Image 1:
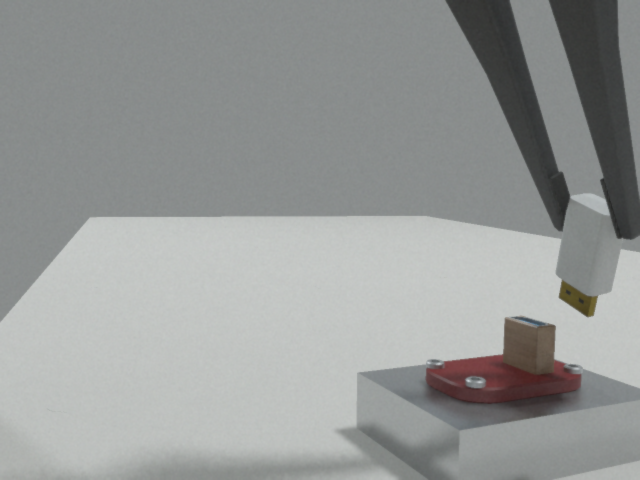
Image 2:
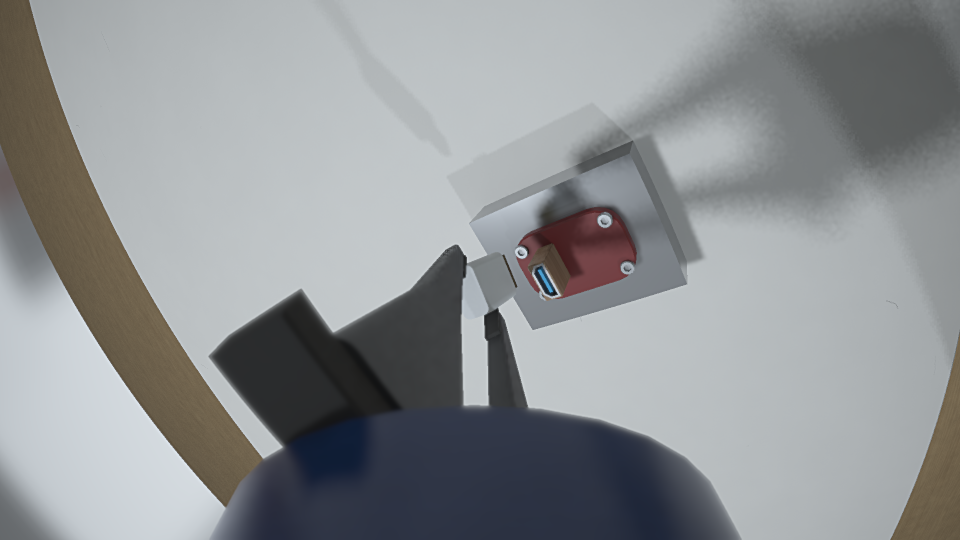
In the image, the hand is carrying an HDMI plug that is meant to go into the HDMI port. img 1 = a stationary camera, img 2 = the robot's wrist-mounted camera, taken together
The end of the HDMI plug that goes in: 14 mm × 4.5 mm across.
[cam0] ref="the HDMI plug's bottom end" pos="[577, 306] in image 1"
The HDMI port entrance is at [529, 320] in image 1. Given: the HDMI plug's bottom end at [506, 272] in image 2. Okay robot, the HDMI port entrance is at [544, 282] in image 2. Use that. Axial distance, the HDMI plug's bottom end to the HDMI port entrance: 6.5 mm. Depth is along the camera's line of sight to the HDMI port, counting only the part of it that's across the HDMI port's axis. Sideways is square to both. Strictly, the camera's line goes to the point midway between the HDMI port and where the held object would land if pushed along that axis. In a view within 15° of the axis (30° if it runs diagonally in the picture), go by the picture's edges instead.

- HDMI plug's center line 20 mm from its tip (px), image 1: [588, 252]
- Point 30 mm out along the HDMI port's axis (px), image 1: [533, 234]
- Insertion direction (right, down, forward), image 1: [-0.01, 0.99, 0.10]
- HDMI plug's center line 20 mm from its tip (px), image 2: [487, 282]
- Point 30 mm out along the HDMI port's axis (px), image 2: [524, 325]
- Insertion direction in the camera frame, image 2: [0.36, -0.49, 0.79]
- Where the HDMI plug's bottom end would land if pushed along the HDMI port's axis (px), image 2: [511, 264]
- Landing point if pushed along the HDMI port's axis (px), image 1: [576, 325]

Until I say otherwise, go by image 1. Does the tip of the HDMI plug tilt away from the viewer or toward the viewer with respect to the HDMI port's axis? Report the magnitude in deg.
18° away

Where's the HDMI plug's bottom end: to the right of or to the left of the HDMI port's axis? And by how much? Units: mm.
15.3 mm right

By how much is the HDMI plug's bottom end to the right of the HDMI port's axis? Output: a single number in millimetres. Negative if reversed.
15.3

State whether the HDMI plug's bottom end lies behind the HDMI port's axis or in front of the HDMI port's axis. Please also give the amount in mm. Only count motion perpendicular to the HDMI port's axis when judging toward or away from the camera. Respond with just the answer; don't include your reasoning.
2.5 mm in front

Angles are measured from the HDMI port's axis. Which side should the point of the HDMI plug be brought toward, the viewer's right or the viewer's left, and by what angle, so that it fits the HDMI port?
The viewer's right, 7°

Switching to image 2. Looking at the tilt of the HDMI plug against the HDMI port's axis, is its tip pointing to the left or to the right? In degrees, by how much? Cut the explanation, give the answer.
10° right

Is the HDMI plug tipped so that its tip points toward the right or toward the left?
Its tip points toward the right.

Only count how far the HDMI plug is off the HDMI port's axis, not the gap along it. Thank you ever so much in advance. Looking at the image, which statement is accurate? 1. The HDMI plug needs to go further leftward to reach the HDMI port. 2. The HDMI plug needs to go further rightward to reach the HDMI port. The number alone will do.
2

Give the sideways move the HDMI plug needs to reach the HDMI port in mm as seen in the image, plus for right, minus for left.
+15.5 mm
